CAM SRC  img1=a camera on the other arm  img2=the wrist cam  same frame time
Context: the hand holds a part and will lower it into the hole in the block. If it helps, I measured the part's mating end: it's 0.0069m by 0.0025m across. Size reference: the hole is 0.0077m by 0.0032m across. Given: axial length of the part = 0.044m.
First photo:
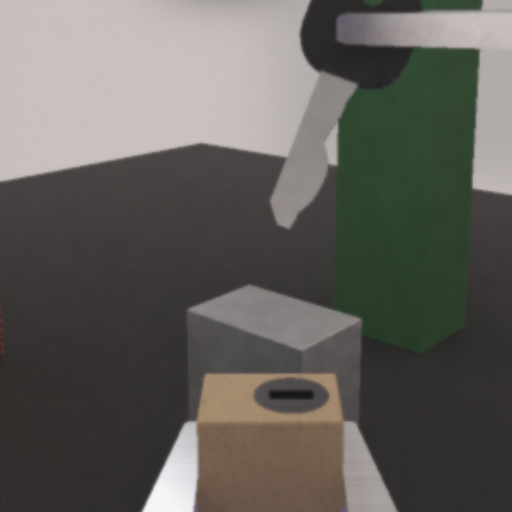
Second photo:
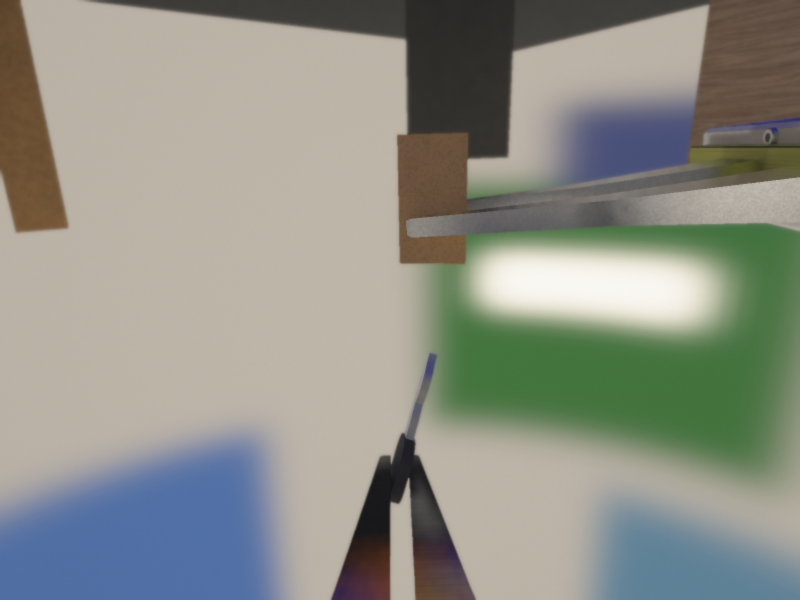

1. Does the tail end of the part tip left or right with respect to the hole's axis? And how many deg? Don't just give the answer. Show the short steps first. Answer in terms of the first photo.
Tip at x=283, y=226
30 mm back along its center line: x=349, y=56
If it were straight, that would be at x=284, y=40
The difference has a component of 67.2 px right
At about 6.26 px/mm, that's 67.2 / 6.26 = 10.7 mm
Its tail end leans asin(10.7 / 30) = 21° that way, so its tip points left
Final answer: 21° right
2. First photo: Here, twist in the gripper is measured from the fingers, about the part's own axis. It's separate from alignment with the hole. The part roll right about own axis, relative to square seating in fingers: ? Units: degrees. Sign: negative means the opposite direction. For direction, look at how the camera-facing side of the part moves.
-3
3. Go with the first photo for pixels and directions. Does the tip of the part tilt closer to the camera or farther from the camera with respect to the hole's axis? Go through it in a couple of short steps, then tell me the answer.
If it were straight, the part would be seen about 74° from end-on
It's seen about 90° from end-on
Its tail end leans 90 - 74 = 16° farther from the camera, so its tip points closer to the camera
Final answer: closer
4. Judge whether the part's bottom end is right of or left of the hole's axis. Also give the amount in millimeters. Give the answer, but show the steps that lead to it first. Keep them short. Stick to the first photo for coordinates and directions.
Tip at x=283, y=226, hole at x=291, y=395
Gap along the axis ≈ 29.7 mm
Pushed straight in, it lands at x=283, y=395
Its miss has a component of 8.1 px left
Scale that way ≈ 5.89 px/mm
Offset = 8.1 / 5.89 = 1.4 mm
Final answer: 1.4 mm left
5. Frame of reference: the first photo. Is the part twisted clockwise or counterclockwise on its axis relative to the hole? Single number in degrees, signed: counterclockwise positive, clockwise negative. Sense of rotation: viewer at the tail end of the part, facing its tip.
-8
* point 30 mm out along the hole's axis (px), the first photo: x=292, y=224
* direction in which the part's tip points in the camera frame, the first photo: [-0.36, 0.93, -0.06]
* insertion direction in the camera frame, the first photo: [0.00, 0.98, 0.21]
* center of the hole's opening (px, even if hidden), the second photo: x=432, y=257
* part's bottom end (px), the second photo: x=433, y=353
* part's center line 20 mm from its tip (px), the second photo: x=414, y=417
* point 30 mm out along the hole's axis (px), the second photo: x=432, y=356
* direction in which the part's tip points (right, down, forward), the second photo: [0.28, -0.96, 0.05]
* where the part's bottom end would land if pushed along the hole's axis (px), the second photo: x=433, y=256
